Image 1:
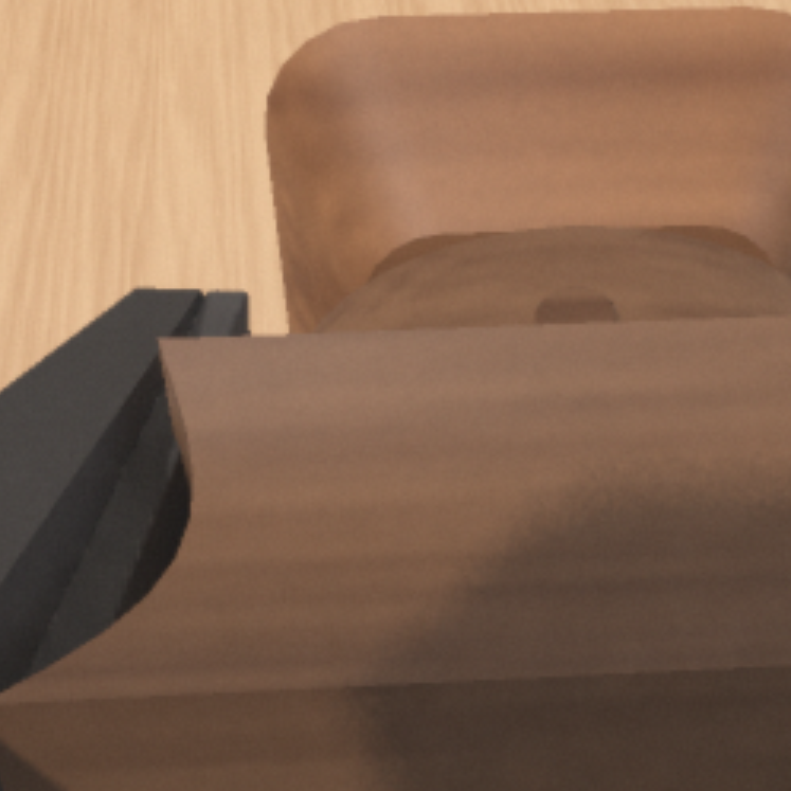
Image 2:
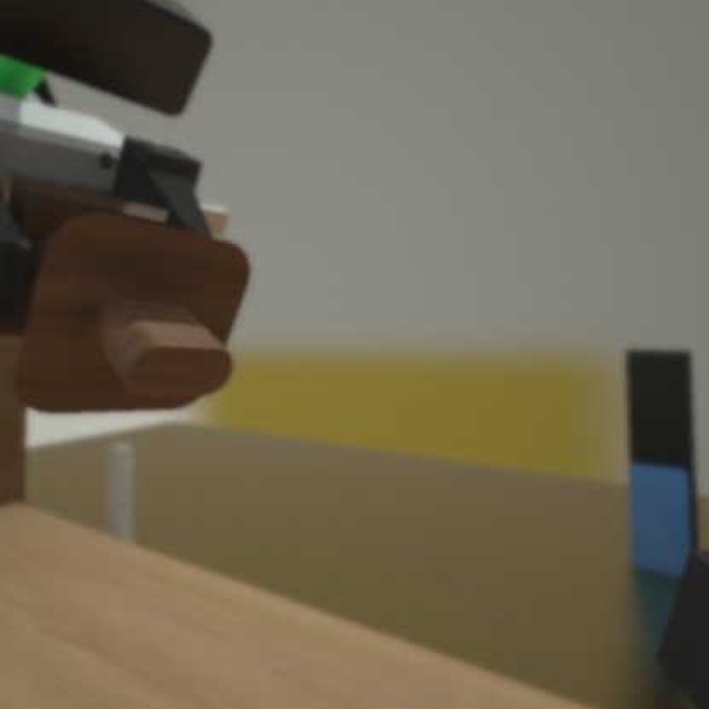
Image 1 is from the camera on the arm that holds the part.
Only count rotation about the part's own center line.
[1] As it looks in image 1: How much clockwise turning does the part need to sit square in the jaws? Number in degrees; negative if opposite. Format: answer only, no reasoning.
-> 3.9
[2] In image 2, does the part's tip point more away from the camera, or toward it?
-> toward
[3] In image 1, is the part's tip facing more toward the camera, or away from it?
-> away
